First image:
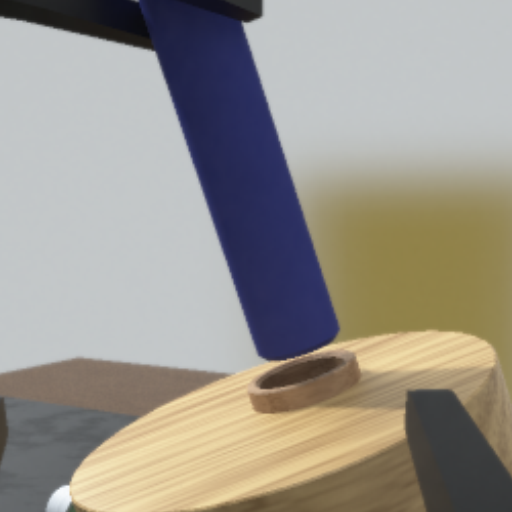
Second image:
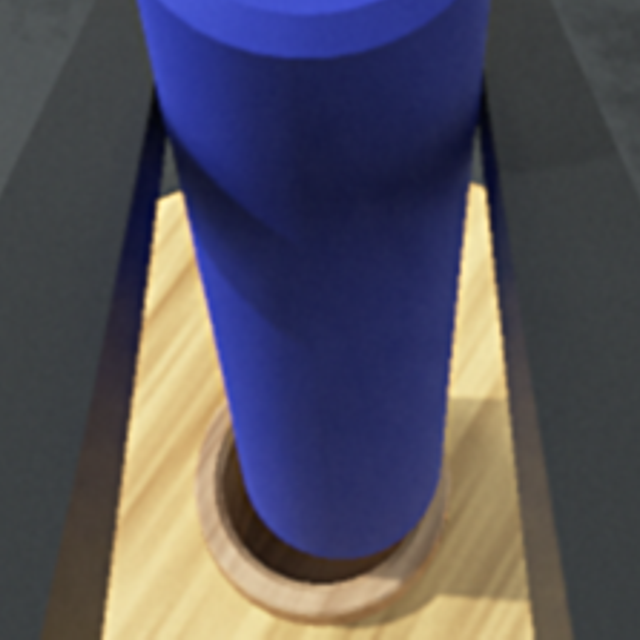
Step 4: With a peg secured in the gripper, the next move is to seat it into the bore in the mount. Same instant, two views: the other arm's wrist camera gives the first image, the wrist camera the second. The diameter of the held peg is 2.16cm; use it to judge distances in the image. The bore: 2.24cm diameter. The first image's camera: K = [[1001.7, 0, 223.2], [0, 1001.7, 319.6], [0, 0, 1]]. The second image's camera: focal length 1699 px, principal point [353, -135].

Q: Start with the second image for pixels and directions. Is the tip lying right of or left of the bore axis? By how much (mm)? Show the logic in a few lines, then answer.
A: Tip at [342, 458], bore at [322, 477]
Gap along the axis ≈ 5.8 mm
Pushed straight in, it lands at [343, 474]
Its miss has a component of 21.5 px right
Scale that way ≈ 8.96 px/mm
Offset = 21.5 / 8.96 = 2.4 mm
So: right, 2.4 mm
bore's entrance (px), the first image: [300, 370]
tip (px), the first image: [300, 347]
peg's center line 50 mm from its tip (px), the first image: [237, 155]
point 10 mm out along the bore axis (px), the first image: [288, 333]
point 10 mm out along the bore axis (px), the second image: [319, 450]
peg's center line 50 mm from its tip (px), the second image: [332, 284]
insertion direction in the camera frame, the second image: [0.01, 0.58, 0.81]
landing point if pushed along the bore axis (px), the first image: [307, 369]
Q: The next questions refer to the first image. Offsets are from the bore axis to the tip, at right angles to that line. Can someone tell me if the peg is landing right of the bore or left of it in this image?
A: It's landing right of it.
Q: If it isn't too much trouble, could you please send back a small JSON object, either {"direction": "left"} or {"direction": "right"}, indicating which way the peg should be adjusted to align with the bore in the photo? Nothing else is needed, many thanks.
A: {"direction": "left"}
